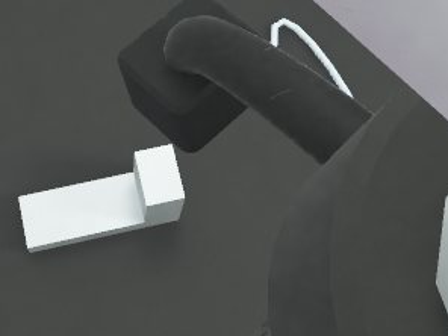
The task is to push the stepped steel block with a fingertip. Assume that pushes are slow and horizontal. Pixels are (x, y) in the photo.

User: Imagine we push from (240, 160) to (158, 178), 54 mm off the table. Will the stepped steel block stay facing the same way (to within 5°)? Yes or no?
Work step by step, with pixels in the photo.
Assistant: In the photo, it goes mostly left.
The center of mass is at (122, 199). Projected to the push's height, it's at (122, 185).
The push's line passes through the center of mass.
Pushing left, through the center of mass, slides it with almost no turn.
Answer: Yes
